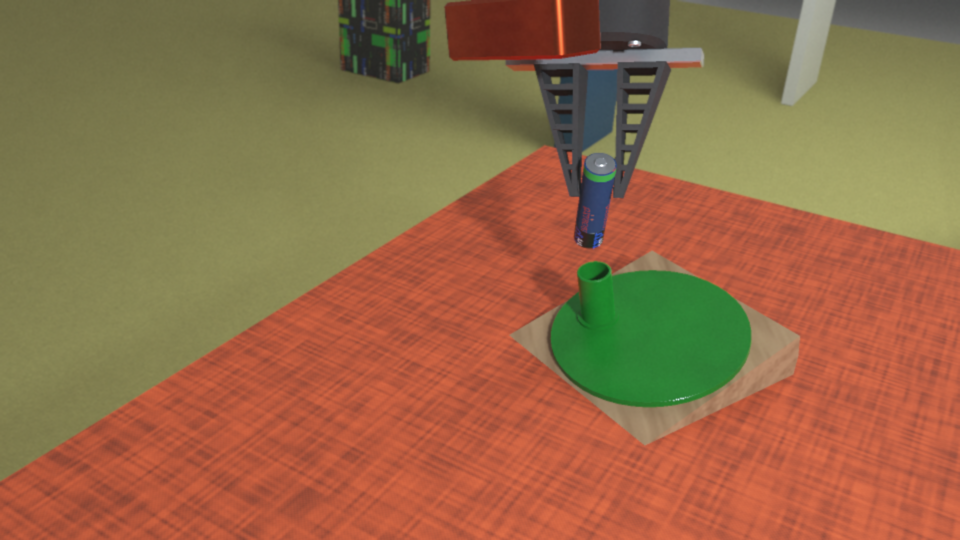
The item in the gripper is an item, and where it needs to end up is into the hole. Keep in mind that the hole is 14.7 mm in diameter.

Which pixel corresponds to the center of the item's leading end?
(588, 237)

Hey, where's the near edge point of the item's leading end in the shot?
(588, 249)

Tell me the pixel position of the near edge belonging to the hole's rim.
(594, 280)

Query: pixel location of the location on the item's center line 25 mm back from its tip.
(594, 202)

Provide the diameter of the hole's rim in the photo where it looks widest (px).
30

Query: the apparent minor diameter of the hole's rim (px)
18

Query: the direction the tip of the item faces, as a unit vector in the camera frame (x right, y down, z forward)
[-0.01, 0.62, 0.79]

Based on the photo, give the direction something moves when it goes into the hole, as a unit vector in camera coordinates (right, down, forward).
[0.15, 0.79, 0.59]

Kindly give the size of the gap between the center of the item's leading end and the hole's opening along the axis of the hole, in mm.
20

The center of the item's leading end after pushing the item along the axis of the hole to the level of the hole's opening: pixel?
(591, 270)

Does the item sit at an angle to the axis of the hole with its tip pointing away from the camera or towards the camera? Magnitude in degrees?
15 degrees away

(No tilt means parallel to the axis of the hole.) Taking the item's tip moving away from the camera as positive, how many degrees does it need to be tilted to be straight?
-15°

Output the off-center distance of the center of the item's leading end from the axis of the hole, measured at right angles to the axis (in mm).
1
